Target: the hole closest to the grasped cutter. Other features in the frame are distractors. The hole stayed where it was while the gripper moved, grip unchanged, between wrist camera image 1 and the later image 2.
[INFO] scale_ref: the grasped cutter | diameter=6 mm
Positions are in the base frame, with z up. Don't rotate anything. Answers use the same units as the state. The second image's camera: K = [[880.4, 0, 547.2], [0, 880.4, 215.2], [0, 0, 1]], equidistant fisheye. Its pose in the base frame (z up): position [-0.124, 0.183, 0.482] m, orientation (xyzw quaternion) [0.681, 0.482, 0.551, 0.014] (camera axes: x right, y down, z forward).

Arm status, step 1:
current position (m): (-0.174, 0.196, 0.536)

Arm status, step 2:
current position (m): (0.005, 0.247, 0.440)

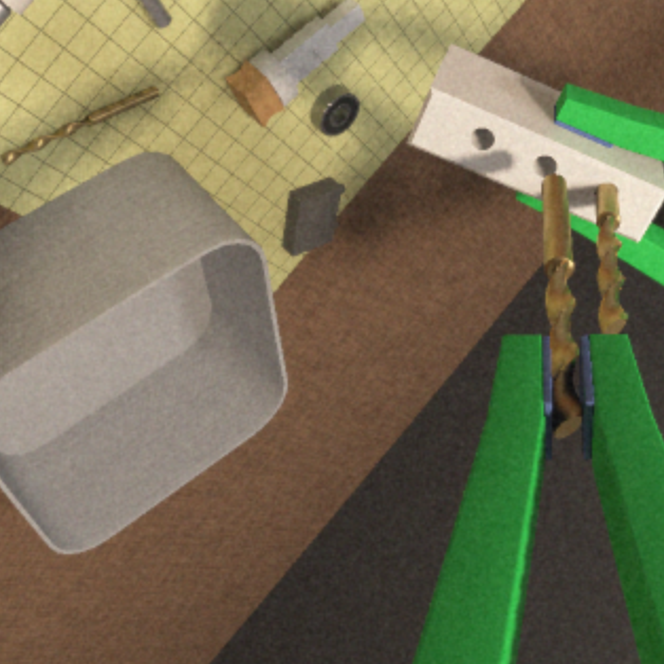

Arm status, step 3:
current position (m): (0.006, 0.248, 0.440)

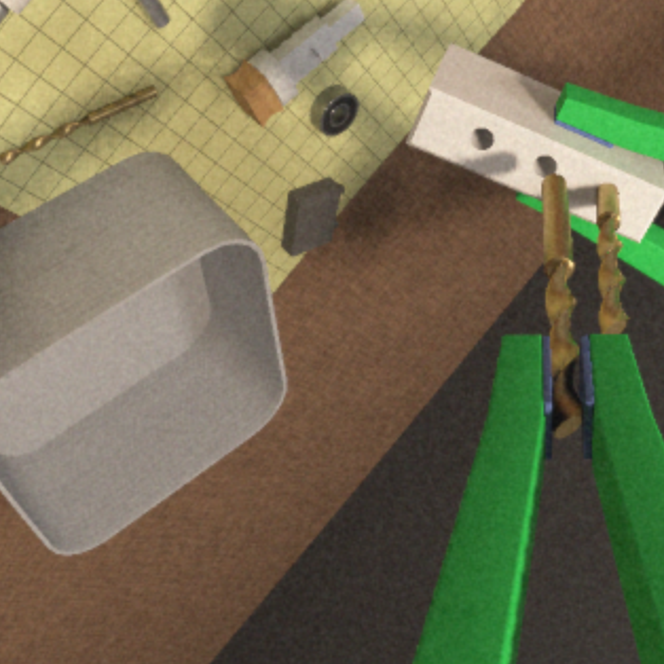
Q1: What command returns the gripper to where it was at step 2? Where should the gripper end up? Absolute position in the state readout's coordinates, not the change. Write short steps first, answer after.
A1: Now at (0.006, 0.248, 0.440)
Move by (-0.001, -0.001, 0.000)
x: 0.006 - 0.001 = 0.005
y: 0.248 - 0.001 = 0.247
z: 0.440 + 0.000 = 0.440
=> (0.005, 0.247, 0.440)
